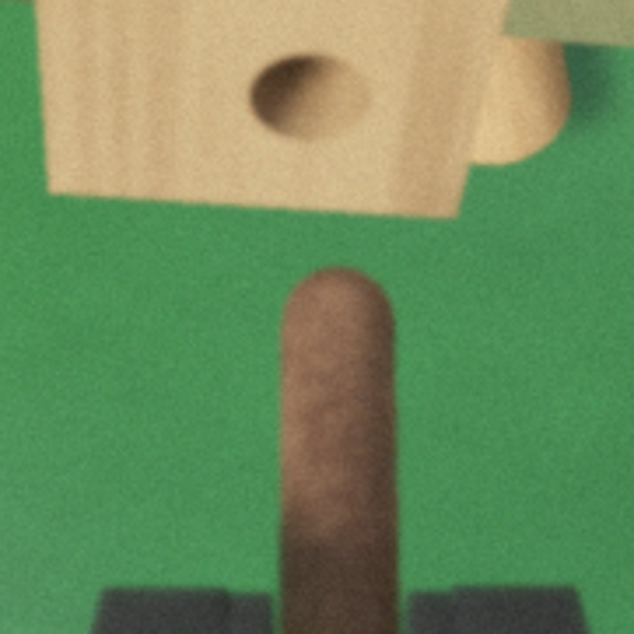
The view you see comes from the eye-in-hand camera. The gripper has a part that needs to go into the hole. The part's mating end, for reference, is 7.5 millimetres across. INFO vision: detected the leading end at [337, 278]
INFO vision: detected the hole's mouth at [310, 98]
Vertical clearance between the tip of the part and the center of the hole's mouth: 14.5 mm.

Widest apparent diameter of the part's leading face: 51 px
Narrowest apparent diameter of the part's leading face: 32 px
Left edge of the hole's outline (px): [248, 98]
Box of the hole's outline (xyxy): [248, 53, 372, 141]
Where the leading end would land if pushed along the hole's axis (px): [337, 107]

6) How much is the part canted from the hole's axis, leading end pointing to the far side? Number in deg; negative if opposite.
0

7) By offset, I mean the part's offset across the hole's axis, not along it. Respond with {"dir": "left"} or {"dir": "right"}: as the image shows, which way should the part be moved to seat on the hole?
{"dir": "left"}

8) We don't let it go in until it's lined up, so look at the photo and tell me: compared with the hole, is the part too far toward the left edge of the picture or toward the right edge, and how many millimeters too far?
Toward the right edge, 1.9 mm

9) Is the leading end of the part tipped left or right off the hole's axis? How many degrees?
0 degrees
